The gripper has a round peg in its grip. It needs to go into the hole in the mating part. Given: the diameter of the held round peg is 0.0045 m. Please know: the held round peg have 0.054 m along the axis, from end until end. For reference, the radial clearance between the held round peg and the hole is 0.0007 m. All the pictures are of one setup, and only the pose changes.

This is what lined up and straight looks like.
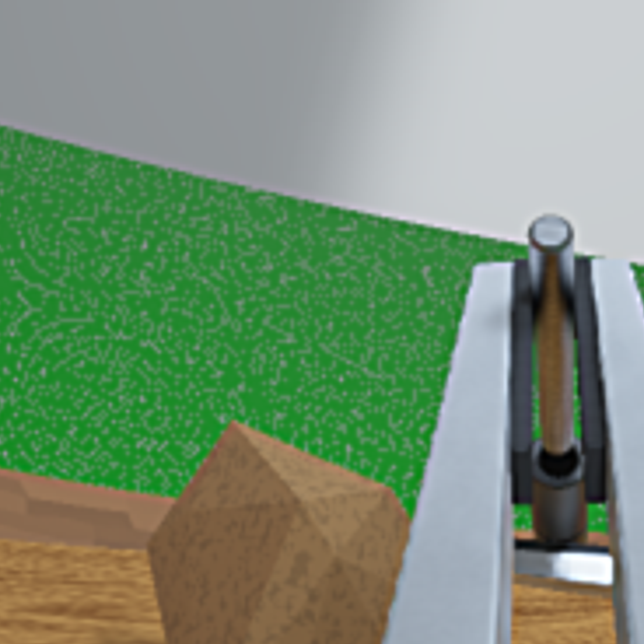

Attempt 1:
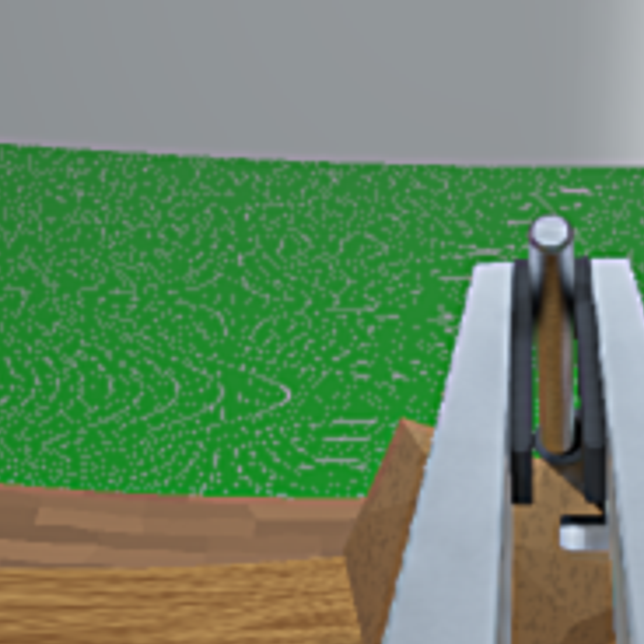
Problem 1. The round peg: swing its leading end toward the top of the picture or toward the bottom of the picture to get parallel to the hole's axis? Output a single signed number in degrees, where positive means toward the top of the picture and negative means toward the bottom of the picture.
2
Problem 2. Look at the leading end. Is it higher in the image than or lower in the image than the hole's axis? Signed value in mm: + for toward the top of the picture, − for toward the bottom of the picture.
-1.6
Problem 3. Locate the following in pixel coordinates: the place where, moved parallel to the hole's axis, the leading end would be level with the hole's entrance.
(564, 446)

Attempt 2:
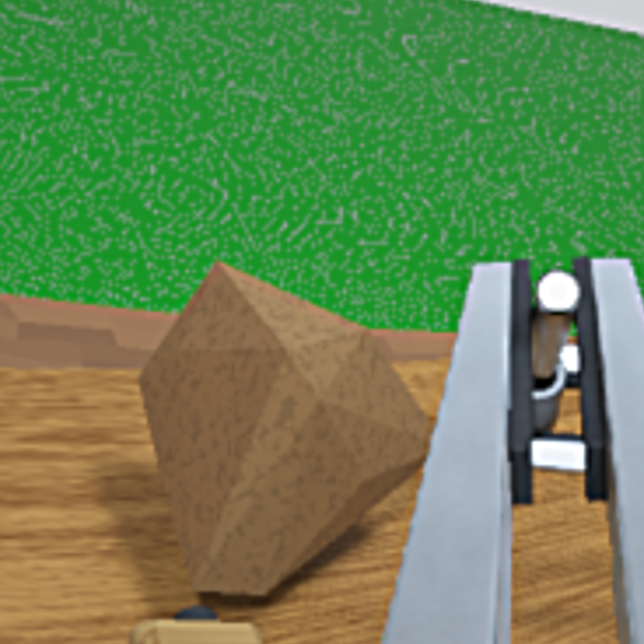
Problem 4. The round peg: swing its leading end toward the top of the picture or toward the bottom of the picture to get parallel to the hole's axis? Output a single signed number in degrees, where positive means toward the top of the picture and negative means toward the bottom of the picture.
-6
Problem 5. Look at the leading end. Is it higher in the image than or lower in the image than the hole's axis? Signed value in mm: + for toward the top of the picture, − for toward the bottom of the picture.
-3.3
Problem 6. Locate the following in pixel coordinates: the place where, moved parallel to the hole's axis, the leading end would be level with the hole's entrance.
(539, 392)

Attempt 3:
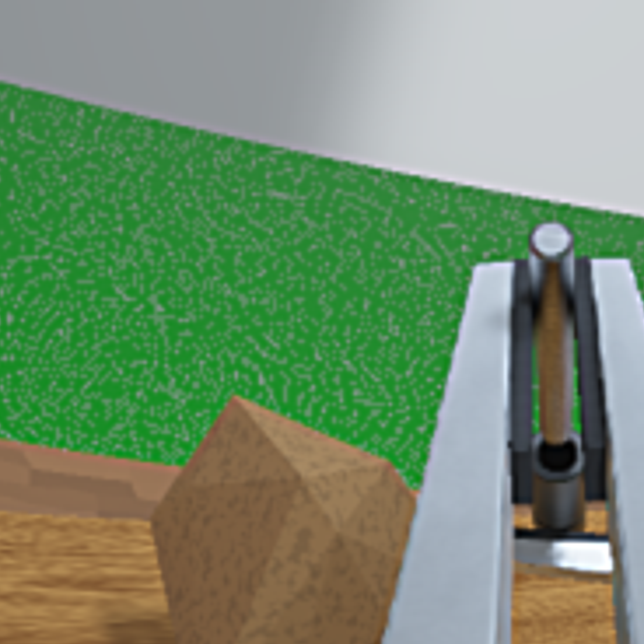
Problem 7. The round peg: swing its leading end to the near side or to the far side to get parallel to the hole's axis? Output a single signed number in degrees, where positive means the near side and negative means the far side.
0
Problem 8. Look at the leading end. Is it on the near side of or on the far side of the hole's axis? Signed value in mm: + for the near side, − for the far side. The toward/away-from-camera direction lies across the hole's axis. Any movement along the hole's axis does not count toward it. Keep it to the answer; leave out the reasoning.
-0.5
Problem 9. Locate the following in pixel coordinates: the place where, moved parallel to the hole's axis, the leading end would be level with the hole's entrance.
(557, 450)

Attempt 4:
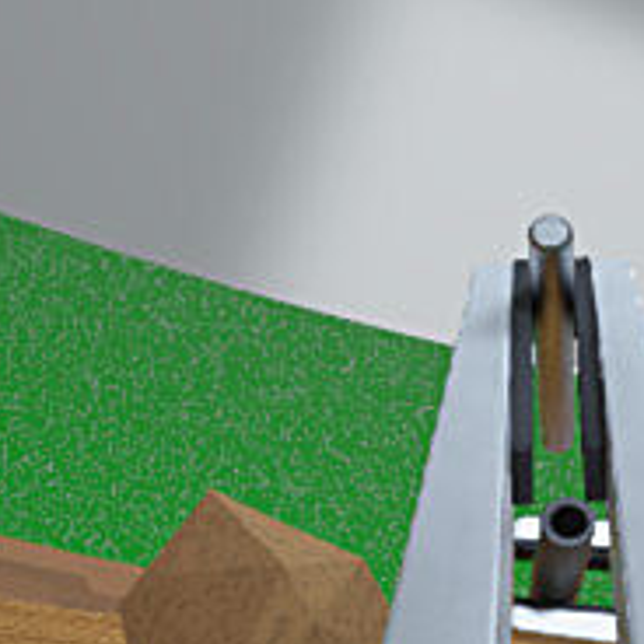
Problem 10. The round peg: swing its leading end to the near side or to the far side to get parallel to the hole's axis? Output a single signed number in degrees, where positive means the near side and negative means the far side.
6
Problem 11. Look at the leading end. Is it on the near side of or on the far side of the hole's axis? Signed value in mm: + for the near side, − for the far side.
0.9
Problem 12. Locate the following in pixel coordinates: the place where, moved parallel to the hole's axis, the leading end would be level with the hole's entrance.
(544, 523)

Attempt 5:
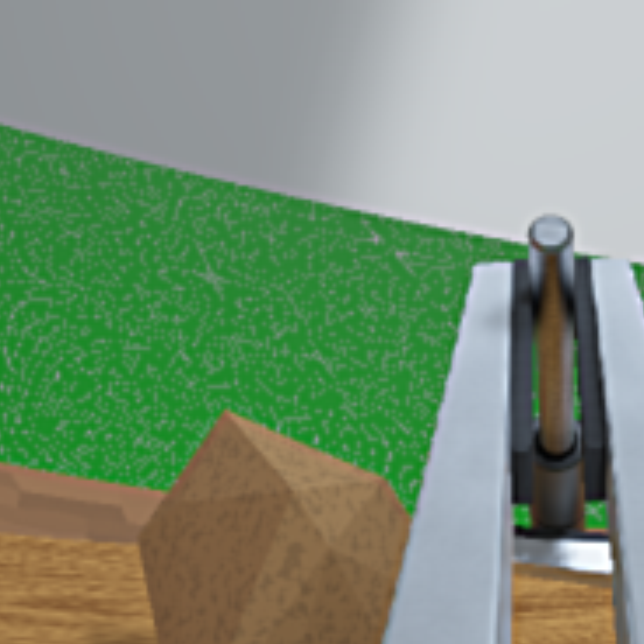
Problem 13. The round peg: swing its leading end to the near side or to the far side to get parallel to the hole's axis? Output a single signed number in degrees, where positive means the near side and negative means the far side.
0
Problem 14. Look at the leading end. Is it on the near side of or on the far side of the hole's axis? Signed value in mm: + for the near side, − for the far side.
0.0
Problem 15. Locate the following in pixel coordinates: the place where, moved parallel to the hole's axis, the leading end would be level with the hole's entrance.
(557, 441)

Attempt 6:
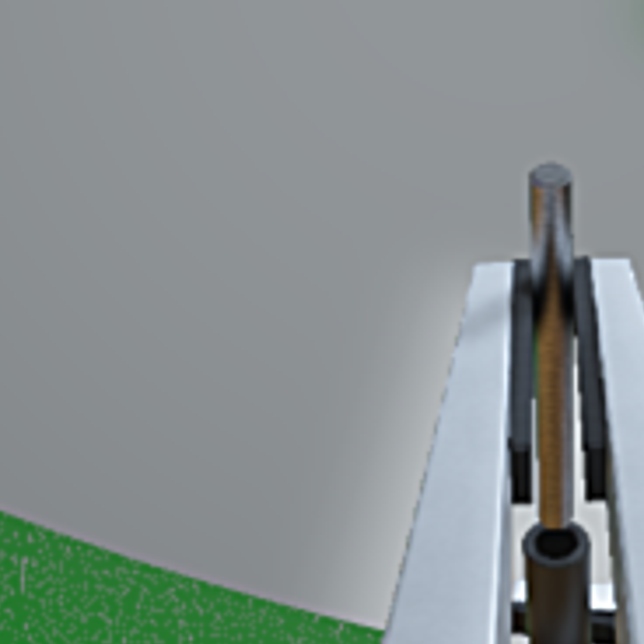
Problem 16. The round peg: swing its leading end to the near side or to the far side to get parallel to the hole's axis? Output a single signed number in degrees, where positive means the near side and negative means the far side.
0
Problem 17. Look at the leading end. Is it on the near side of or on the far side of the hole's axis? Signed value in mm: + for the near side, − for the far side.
1.4
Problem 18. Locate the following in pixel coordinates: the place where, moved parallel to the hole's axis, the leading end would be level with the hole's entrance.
(556, 549)

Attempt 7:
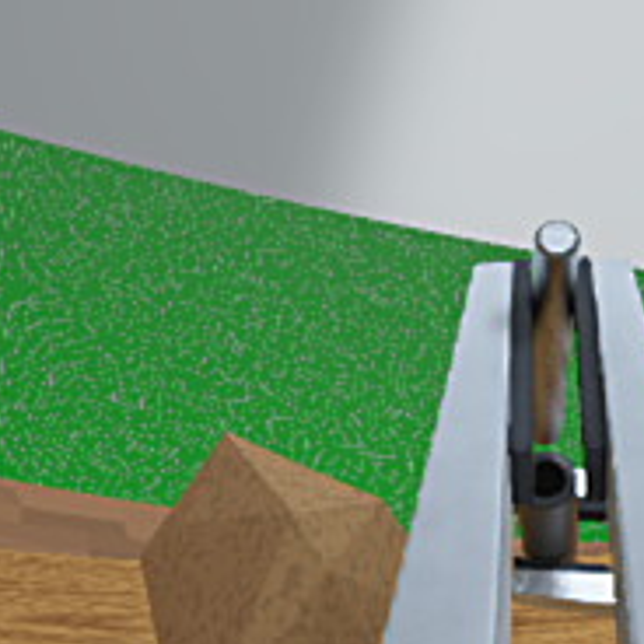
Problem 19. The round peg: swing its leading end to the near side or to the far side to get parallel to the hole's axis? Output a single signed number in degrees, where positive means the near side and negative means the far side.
2
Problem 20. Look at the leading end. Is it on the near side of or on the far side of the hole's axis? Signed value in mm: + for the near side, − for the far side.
-3.9
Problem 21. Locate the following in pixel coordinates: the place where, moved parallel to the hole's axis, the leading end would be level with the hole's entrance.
(545, 454)
